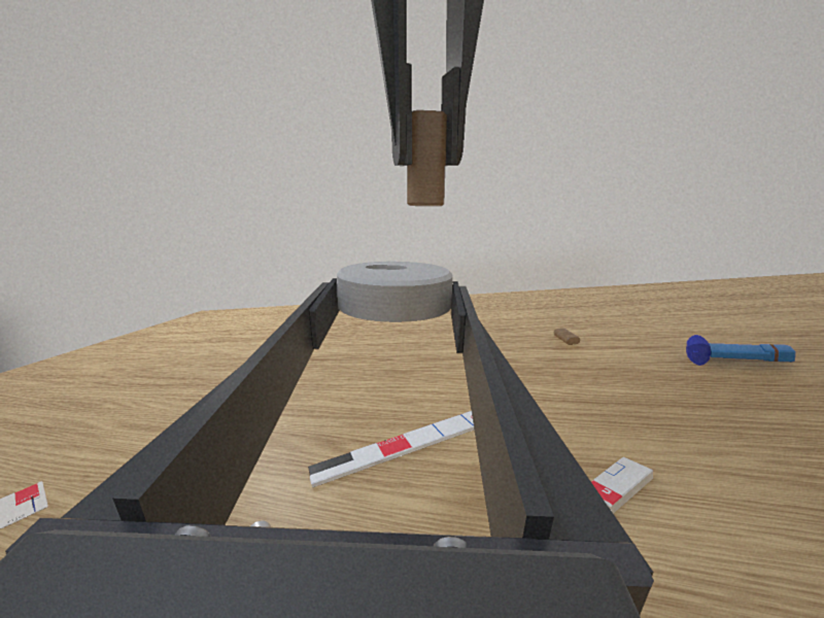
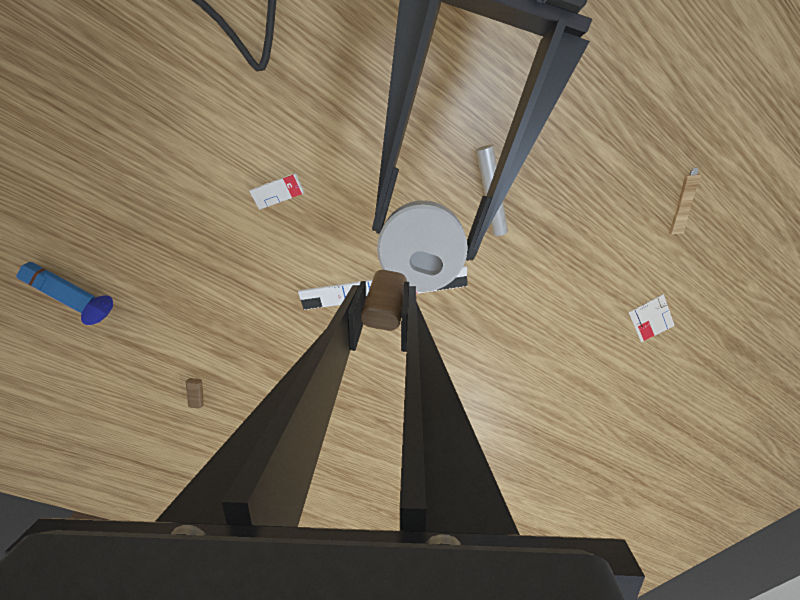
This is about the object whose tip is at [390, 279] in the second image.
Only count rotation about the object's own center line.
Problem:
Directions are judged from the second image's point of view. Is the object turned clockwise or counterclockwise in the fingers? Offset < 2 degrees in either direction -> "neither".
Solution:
Clockwise
